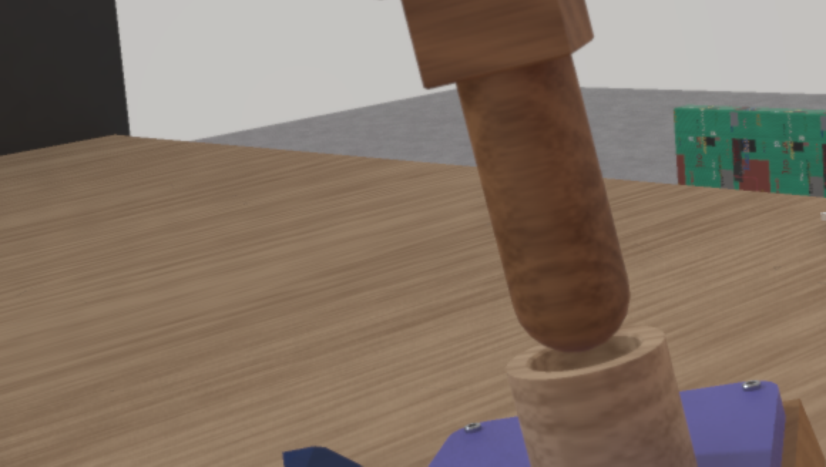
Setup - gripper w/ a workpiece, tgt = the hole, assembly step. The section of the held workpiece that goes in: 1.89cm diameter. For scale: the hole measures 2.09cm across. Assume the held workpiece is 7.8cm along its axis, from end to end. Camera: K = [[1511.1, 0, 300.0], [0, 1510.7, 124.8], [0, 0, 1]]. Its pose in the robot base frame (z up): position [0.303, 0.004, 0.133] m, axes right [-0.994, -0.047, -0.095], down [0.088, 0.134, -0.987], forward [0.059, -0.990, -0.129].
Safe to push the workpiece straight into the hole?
No. Shift the workpiece 35 mm away from the camera. Then guide it straight in.

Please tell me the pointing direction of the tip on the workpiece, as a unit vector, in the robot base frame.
[-0.17, 0.05, -0.98]

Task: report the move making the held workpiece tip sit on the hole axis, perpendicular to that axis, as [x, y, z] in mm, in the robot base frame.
[-2.4, -35.0, -1.4]

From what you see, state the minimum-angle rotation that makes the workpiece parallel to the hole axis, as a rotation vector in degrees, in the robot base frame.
[0, 0, 0]

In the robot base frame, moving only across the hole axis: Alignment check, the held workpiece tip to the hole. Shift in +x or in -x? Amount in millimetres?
2 mm -x

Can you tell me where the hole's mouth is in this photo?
[584, 351]

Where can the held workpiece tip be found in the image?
[584, 348]

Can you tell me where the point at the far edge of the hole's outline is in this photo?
[580, 337]

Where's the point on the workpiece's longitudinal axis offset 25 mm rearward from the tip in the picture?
[546, 199]

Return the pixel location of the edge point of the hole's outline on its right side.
[640, 338]

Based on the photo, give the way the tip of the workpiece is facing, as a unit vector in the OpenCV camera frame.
[0.26, 0.96, 0.07]

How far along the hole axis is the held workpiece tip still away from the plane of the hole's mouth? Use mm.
10 mm

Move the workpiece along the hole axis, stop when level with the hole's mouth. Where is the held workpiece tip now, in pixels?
[598, 405]

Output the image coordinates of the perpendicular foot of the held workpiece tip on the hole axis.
[571, 301]
